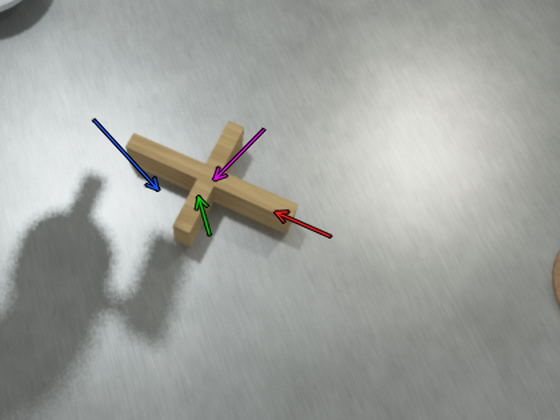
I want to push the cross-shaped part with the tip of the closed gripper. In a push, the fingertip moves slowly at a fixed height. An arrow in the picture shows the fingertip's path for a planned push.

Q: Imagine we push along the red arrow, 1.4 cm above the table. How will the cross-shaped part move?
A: It slides along with almost no turn.

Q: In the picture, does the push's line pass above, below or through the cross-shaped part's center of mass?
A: Through it

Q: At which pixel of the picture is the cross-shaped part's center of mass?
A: [209, 183]

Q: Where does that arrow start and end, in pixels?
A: From [330, 236] to [276, 212]
